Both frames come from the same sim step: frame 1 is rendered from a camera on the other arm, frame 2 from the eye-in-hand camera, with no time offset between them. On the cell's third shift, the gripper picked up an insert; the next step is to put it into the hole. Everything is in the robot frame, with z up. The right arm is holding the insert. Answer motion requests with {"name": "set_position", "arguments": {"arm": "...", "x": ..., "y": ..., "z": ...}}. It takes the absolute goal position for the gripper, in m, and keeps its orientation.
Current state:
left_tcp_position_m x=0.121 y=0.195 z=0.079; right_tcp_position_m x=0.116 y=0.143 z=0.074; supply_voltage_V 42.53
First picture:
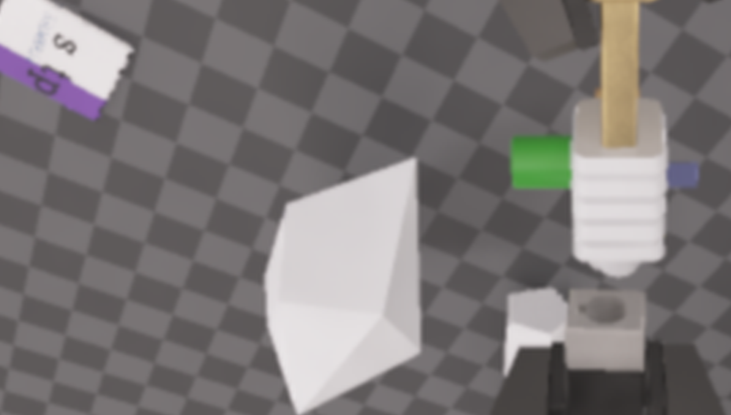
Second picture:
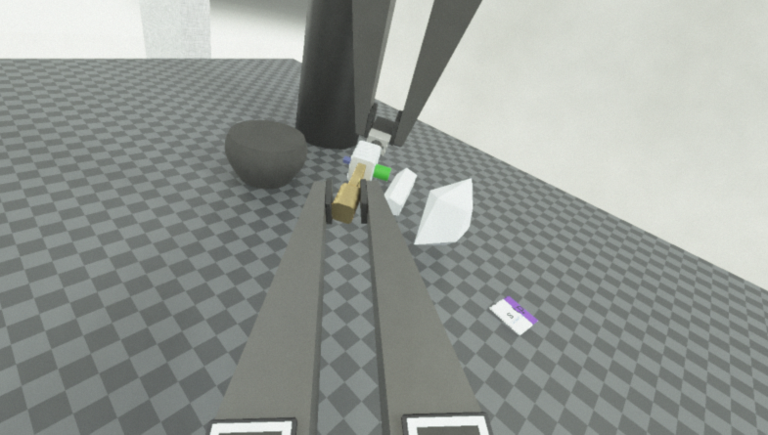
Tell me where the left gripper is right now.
x=0.121 y=0.195 z=0.079
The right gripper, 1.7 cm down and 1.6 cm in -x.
{"name": "set_position", "arguments": {"arm": "right", "x": 0.100, "y": 0.143, "z": 0.057}}
